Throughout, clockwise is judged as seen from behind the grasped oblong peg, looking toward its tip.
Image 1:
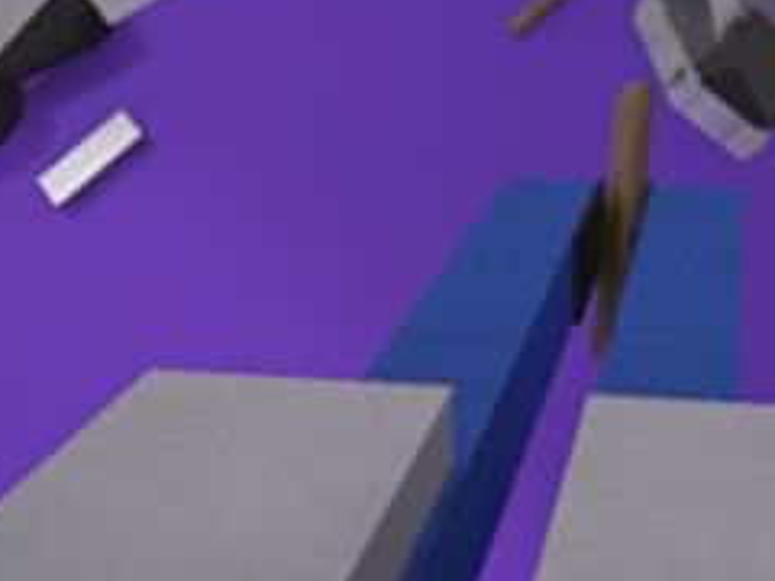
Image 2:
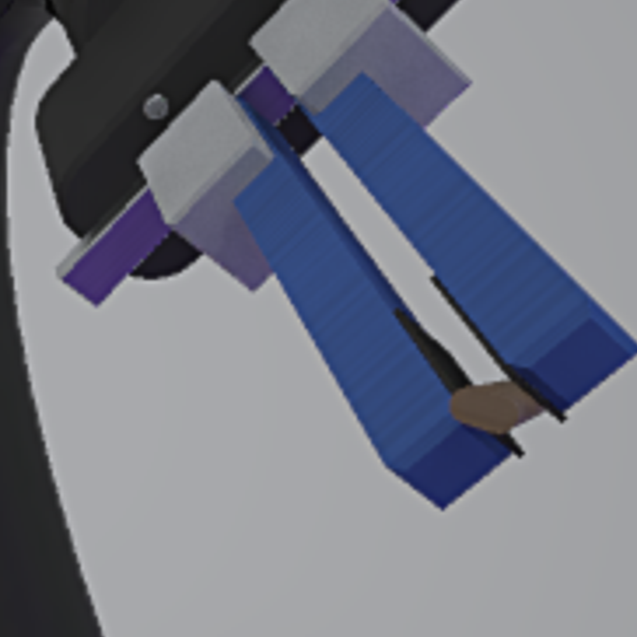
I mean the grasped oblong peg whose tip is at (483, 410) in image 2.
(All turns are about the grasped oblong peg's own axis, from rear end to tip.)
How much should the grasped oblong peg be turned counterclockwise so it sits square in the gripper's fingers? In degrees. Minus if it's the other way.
30.0

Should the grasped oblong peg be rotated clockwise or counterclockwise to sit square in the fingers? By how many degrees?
30.0 deg counterclockwise
